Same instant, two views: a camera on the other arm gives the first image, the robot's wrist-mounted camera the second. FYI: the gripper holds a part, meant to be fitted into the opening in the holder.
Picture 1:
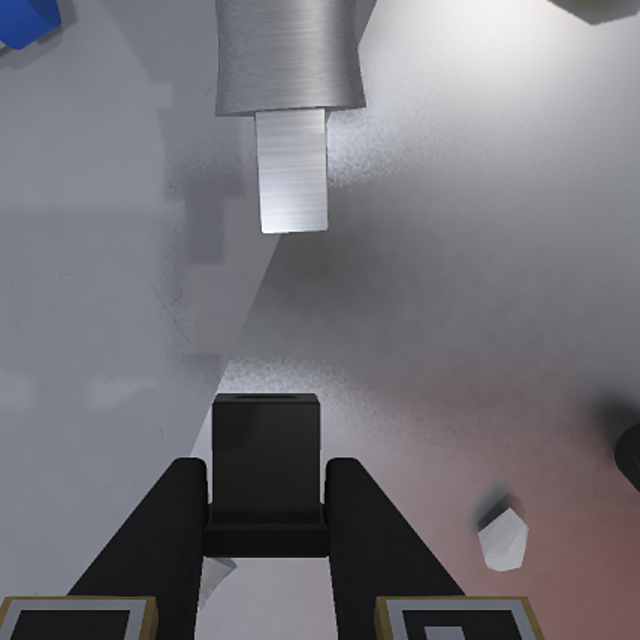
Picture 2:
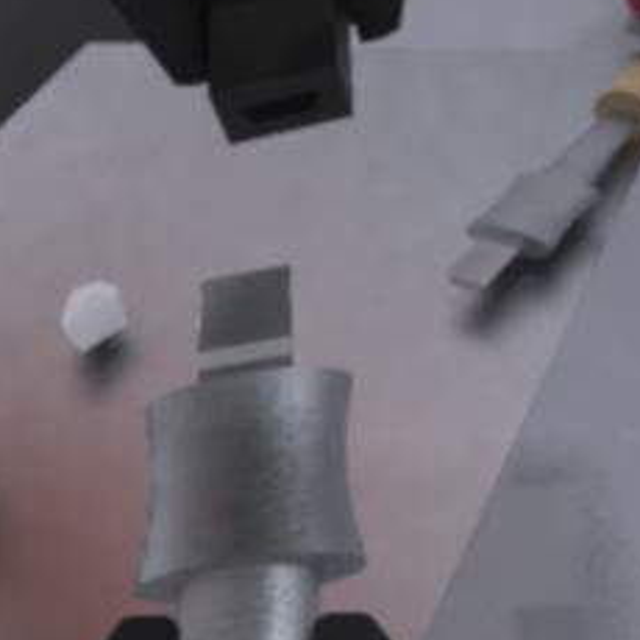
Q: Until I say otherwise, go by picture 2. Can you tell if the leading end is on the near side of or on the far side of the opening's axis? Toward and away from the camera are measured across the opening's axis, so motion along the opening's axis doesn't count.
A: Far side
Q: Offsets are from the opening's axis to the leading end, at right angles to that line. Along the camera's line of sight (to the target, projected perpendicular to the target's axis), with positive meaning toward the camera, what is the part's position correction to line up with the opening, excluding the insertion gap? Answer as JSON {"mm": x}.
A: {"mm": 2.5}
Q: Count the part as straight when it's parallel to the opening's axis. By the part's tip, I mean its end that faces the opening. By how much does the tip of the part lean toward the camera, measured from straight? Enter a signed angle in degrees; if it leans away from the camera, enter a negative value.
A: -7°
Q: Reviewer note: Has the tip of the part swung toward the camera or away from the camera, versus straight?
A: The tip has swung 7° away from the camera.
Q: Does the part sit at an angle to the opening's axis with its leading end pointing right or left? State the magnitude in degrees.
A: Left, 1°
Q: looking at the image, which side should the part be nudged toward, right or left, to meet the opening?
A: right
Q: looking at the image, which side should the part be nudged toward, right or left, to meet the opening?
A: right
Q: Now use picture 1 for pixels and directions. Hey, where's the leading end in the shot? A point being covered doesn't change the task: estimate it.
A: x=294, y=231
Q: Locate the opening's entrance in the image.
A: x=266, y=397
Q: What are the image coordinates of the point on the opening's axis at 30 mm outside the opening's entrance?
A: x=266, y=201
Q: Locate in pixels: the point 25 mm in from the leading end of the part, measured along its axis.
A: x=287, y=56
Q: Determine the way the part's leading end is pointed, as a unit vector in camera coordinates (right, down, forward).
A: [0.05, 0.97, 0.22]
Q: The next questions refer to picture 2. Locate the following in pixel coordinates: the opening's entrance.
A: x=281, y=108
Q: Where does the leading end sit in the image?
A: x=247, y=281
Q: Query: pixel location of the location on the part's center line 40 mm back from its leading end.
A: x=247, y=576
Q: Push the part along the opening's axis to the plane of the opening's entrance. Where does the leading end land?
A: x=250, y=123
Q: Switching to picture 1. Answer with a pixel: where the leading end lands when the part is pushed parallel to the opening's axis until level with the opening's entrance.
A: x=293, y=395
